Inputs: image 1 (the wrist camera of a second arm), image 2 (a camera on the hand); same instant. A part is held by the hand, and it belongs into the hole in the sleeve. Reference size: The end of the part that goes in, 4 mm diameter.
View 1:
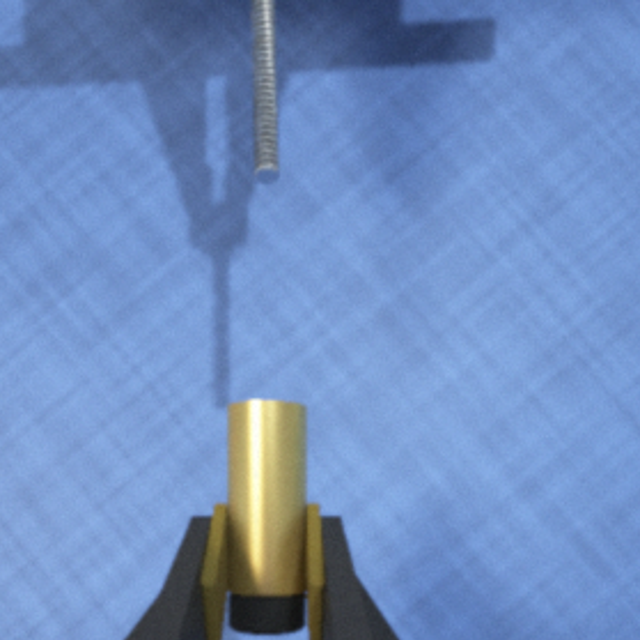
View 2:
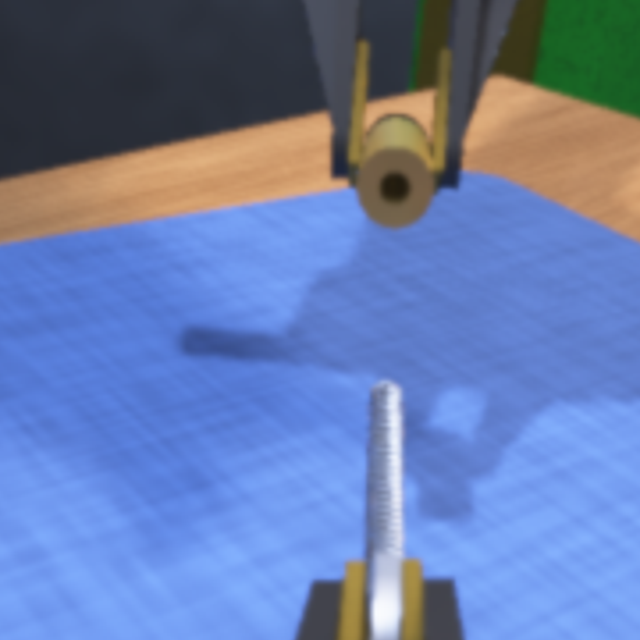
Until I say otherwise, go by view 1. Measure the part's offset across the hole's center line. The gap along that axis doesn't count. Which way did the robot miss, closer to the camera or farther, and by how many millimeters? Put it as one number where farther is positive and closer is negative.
+15.1 mm

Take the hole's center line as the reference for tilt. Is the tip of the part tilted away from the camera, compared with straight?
No
